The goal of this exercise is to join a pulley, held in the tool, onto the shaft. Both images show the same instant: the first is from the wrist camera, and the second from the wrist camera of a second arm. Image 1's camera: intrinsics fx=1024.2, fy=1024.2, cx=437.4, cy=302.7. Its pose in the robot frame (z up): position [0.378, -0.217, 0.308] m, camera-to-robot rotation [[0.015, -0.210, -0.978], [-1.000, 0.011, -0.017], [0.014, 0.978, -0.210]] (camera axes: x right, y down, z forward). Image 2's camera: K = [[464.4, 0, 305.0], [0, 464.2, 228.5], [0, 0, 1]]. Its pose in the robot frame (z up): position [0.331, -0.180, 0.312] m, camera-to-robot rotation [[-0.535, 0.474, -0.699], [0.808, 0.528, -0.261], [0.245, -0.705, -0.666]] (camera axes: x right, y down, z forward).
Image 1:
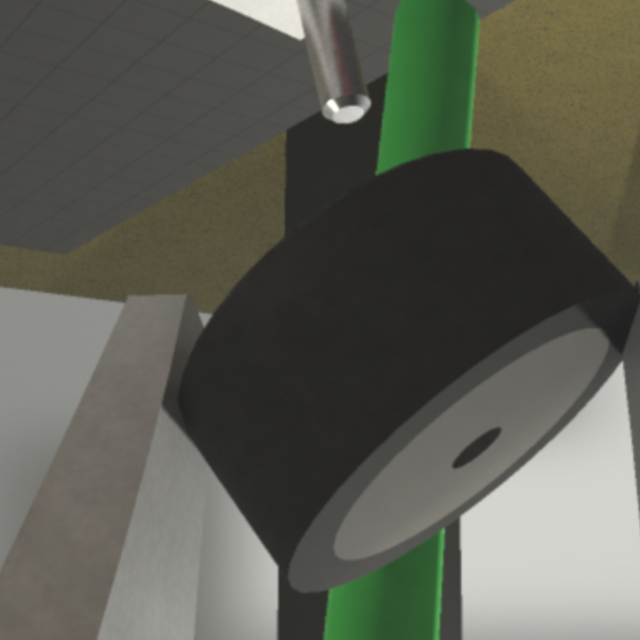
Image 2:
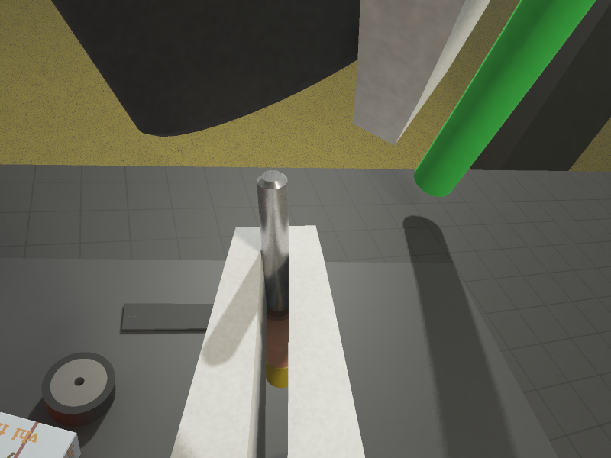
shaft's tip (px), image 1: x=348, y=114
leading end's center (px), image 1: x=359, y=303
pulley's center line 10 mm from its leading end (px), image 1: x=420, y=377
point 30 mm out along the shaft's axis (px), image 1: x=413, y=380
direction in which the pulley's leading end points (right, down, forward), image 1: [-0.60, -0.71, 0.36]
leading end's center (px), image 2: x=278, y=55
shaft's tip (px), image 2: x=271, y=175
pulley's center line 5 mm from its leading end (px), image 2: x=261, y=18
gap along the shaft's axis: 21 mm
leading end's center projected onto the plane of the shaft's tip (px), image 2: x=282, y=187
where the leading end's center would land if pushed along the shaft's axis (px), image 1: x=315, y=114
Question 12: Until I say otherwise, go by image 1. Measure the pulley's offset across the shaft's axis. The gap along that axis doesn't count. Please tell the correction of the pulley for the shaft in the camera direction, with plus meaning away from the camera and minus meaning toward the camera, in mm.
+2 mm
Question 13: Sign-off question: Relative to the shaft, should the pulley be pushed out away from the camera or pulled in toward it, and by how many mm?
Out away from the camera, 2 mm
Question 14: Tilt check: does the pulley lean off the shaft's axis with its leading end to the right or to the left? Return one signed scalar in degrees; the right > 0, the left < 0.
-24
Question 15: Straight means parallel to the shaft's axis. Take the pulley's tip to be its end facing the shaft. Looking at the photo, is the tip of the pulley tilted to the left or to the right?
To the left.
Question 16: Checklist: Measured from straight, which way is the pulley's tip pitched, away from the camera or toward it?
The tip is pitched 8° away from the camera.
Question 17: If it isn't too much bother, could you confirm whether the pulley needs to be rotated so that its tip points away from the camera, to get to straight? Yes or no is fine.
No
